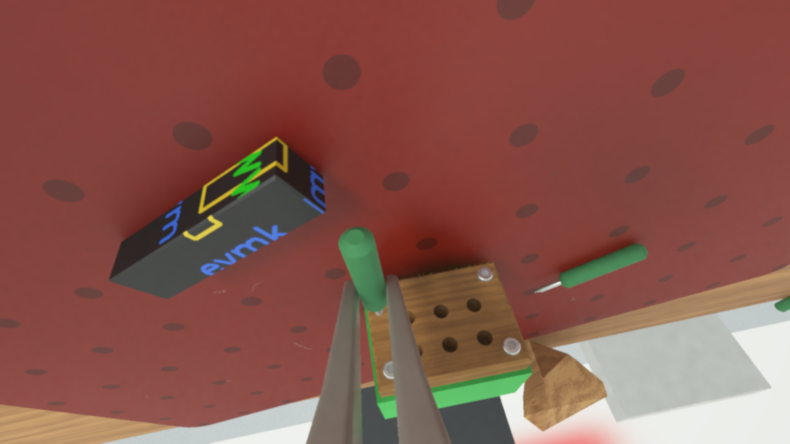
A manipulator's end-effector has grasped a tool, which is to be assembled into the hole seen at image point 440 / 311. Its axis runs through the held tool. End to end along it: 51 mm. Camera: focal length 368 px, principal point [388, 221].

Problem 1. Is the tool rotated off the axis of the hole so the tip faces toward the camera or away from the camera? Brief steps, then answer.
Tip at [380, 315]
50 mm back along its center line: [355, 238]
If it were straight, that would be at [357, 224]
The difference has a component of 13.3 px toward the camera
At about 3.83 px/mm, that's 13.3 / 3.83 = 3.5 mm
Its tail end leans asin(3.5 / 50) = 4° that way, so its tip points away from the camera
Final answer: Away

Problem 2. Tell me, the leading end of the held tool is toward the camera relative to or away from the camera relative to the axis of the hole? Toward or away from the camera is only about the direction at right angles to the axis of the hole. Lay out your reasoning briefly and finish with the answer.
Tip at [380, 315], hole at [440, 311]
Gap along the axis ≈ 15.1 mm
Pushed straight in, it lands at [384, 332]
Its miss has a component of 17.3 px toward the camera
Scale that way ≈ 2.67 px/mm
Offset = 17.3 / 2.67 = 6.5 mm
Final answer: Toward

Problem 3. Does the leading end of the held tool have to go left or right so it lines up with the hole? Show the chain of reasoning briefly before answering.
Tip at [380, 315], hole at [440, 311]
Gap along the axis ≈ 15.1 mm
Pushed straight in, it lands at [384, 332]
Its miss has a component of 57.7 px left
Scale that way ≈ 2.77 px/mm
Offset = 57.7 / 2.77 = 20.8 mm
Final answer: Right

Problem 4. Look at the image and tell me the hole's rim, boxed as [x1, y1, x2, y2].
[433, 304, 448, 318]

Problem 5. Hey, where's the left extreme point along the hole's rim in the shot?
[433, 311]

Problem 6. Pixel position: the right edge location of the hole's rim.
[448, 310]

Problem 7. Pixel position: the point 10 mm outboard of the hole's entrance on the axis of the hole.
[441, 299]
